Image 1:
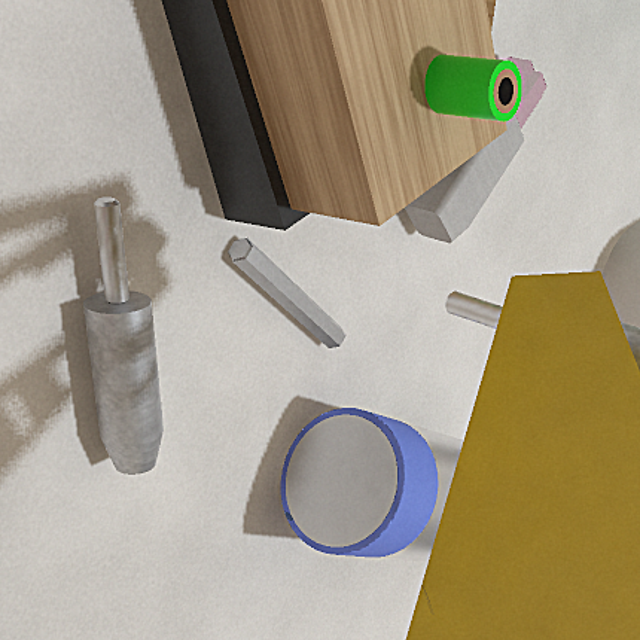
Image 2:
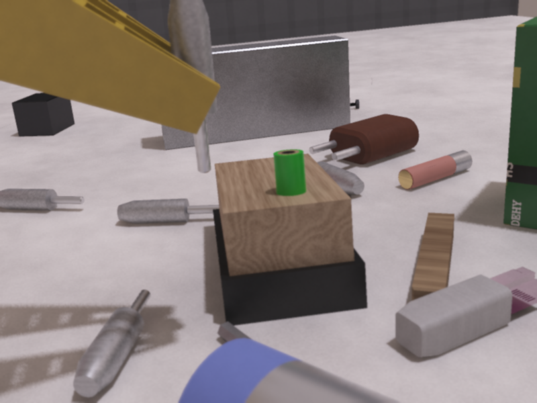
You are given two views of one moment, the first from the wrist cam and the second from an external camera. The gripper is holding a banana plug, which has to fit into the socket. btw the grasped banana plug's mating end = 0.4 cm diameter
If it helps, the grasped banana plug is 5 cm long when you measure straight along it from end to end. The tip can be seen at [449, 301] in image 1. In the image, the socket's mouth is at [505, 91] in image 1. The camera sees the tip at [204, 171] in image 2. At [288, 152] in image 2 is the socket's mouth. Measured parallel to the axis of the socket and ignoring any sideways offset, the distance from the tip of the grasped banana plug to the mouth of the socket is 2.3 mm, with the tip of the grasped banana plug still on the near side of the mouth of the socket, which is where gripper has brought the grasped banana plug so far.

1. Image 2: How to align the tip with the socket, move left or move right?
right

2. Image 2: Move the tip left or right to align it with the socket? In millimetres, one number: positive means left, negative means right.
-27

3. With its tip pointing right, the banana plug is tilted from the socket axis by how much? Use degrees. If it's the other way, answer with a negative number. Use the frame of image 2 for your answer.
-1

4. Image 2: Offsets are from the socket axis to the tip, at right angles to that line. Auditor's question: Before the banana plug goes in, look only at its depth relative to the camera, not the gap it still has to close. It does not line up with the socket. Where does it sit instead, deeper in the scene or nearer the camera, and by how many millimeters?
Nearer the camera, 28 mm

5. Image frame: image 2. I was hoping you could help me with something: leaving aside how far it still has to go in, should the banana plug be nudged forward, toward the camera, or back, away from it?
back

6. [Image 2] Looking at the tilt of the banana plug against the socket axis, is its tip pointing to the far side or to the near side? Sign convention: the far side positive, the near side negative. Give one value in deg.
6

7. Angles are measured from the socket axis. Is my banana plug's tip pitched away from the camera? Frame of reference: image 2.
Yes.
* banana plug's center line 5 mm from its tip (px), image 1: [473, 309]
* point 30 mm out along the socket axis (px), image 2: [281, 62]
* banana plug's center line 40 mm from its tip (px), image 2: [189, 31]
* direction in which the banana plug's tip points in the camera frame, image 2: [0.07, 0.93, 0.37]
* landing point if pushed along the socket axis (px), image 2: [205, 179]
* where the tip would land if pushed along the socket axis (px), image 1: [439, 298]
